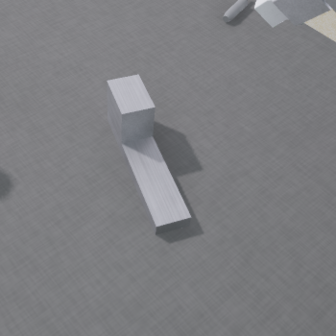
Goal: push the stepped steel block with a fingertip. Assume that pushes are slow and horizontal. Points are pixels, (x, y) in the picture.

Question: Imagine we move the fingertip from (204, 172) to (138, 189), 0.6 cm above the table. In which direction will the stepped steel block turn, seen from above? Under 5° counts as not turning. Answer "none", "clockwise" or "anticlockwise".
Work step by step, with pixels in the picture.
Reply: In the picture, it goes mostly left.
The center of mass is at (137, 136). Projected to the push's height, it's at (137, 144).
The push's line passes below the center of mass.
Pushing left, below the center of mass, turns it clockwise.
Answer: clockwise
